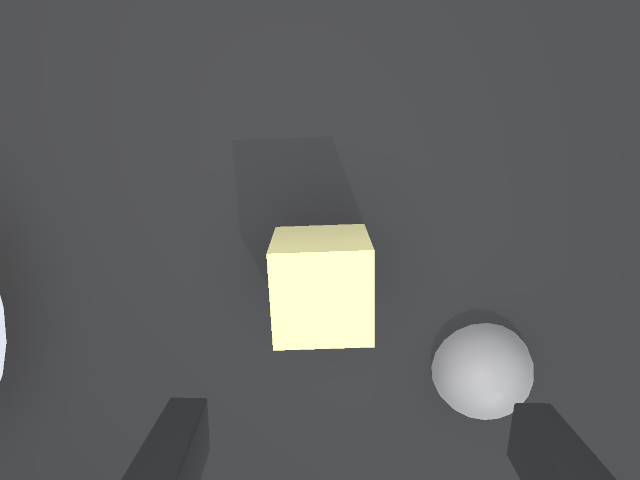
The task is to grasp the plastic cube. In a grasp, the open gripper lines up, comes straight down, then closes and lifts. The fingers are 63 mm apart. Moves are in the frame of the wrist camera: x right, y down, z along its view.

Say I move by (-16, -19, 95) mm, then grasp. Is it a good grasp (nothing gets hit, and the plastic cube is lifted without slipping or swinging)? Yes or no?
Yes

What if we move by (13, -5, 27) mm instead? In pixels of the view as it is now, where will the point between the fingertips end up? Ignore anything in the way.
(401, 369)

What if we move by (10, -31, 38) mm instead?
(382, 269)
